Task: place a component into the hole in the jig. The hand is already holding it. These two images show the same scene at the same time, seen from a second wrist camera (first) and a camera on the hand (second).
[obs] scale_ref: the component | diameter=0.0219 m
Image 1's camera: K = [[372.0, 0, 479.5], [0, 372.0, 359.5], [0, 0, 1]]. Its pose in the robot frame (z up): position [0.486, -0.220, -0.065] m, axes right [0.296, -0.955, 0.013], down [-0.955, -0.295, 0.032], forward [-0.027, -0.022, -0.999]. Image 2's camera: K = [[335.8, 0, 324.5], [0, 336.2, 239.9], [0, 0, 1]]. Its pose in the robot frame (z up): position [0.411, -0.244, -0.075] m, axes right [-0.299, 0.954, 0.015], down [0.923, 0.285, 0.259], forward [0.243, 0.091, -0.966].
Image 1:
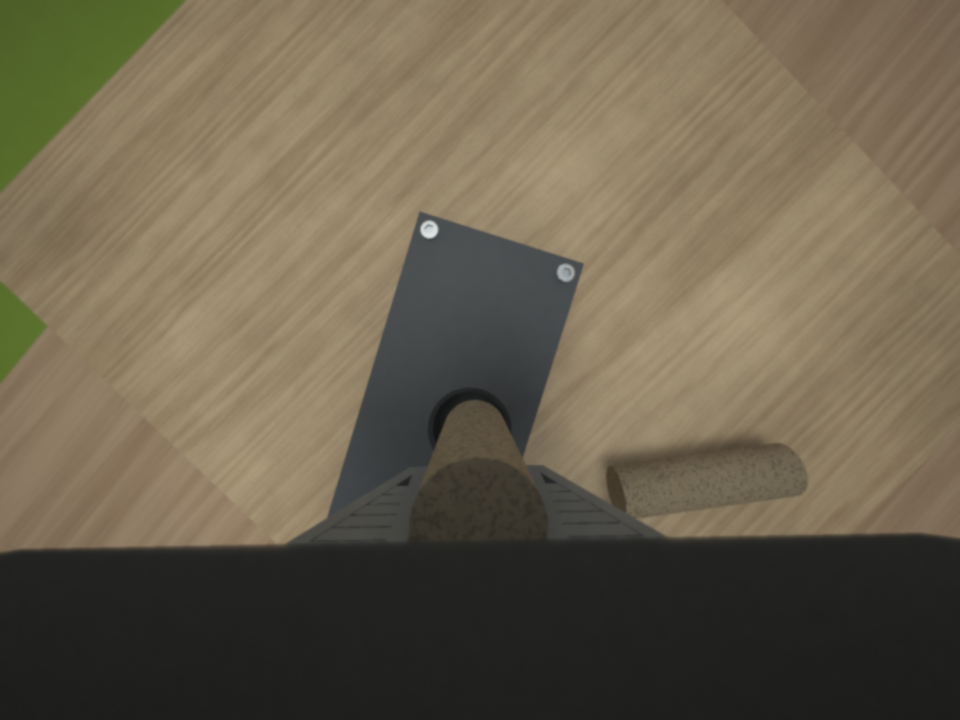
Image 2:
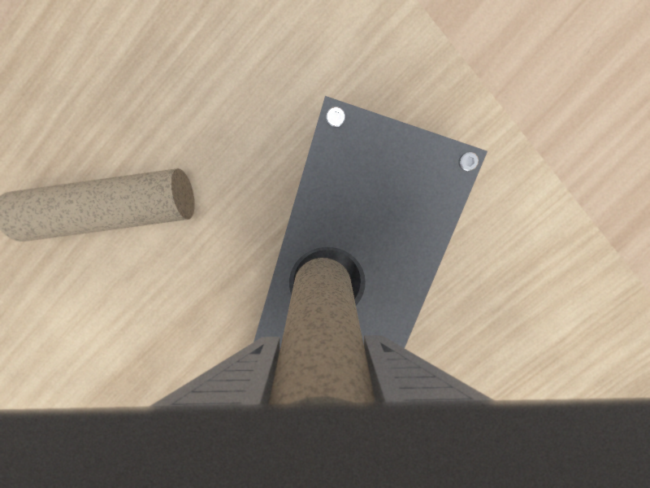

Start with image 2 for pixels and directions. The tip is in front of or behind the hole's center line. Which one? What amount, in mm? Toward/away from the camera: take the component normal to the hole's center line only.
0 mm
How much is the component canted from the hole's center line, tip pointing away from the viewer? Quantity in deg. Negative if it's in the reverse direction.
-1
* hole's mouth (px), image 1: (469, 429)
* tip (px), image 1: (474, 431)
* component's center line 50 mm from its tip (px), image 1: (476, 478)
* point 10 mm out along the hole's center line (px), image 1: (469, 436)
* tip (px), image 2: (322, 284)
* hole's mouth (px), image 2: (327, 283)
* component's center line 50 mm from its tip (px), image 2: (322, 366)
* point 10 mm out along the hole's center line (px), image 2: (327, 294)
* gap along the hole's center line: 2 mm
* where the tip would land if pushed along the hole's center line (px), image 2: (322, 283)
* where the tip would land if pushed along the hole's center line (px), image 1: (474, 430)
